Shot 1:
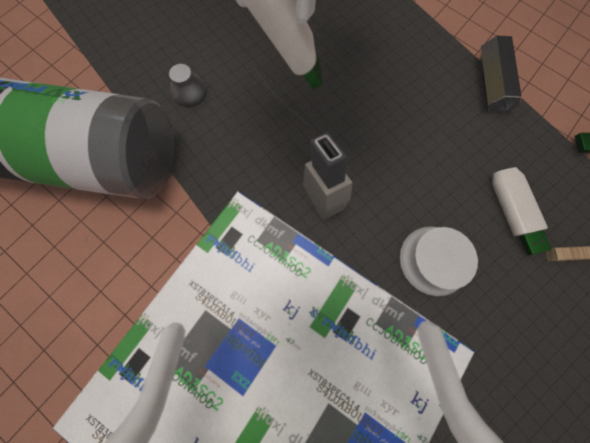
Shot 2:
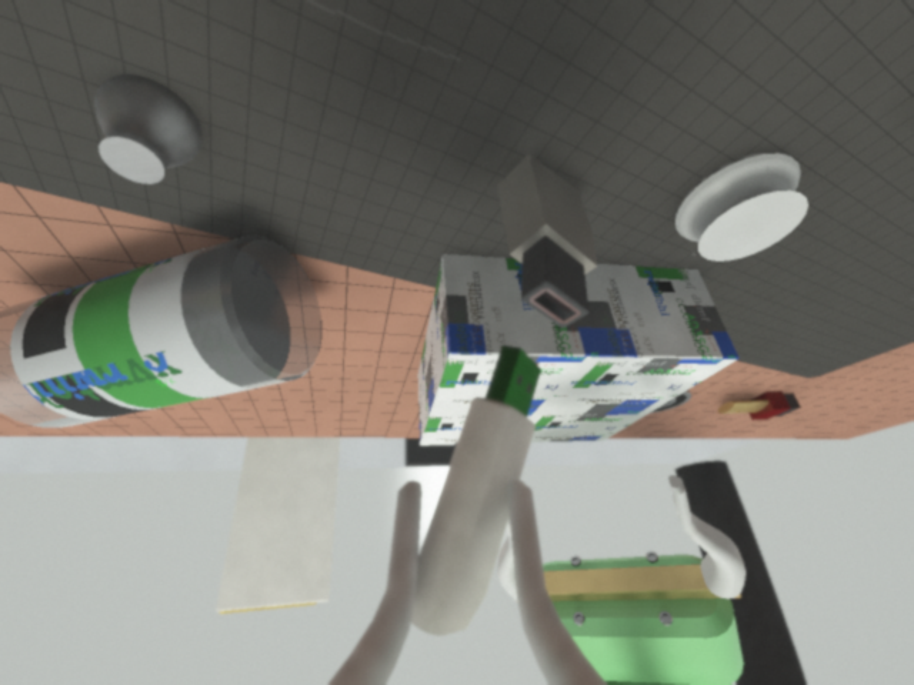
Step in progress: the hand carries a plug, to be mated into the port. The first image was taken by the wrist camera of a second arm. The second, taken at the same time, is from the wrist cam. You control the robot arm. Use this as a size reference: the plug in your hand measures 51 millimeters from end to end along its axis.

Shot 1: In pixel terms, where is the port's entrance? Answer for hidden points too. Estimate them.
(328, 147)

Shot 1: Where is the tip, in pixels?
(316, 74)

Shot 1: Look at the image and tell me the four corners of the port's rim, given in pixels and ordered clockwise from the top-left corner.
(316, 141), (325, 136), (340, 154), (330, 159)

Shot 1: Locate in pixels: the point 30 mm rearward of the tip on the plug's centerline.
(277, 11)

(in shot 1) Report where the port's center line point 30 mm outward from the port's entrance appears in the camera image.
(328, 91)

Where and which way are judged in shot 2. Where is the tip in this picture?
(522, 357)

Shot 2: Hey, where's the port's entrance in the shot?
(555, 306)

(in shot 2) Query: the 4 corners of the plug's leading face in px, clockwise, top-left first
(501, 344), (521, 347), (542, 369), (524, 365)

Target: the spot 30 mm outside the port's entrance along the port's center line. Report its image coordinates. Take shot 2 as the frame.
(559, 403)

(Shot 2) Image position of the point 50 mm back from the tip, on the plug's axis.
(441, 613)

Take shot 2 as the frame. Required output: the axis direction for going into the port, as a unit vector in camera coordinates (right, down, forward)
[0.12, -0.78, 0.61]

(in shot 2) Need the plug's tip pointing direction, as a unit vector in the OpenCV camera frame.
[0.33, -0.91, 0.26]

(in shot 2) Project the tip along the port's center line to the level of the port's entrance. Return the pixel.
(524, 272)

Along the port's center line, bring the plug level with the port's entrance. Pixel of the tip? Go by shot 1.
(318, 124)

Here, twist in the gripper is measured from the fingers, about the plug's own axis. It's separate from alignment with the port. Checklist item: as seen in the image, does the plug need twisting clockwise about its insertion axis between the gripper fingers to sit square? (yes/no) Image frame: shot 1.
Yes

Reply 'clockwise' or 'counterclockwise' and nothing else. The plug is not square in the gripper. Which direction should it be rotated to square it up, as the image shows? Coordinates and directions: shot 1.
clockwise

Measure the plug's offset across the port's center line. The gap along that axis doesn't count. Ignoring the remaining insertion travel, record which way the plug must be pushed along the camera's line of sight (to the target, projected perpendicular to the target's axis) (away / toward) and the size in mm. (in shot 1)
Toward, 14.2 mm

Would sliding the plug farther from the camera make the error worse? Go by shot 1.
Yes

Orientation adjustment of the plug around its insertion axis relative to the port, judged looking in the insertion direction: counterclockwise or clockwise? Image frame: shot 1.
counterclockwise

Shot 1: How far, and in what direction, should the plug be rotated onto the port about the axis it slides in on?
25.2 degrees counterclockwise

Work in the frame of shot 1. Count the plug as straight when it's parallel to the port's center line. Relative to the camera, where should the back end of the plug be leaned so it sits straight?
Away from the camera

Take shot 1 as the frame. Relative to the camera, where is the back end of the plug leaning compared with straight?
Toward the camera

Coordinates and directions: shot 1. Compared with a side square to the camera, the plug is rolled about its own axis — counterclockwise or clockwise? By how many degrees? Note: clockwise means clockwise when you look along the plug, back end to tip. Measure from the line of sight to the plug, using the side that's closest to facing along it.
Clockwise, 18.7°

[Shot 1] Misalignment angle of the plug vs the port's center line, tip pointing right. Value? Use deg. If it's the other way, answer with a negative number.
20.3

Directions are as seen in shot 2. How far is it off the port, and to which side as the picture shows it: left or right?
7.6 mm to the left
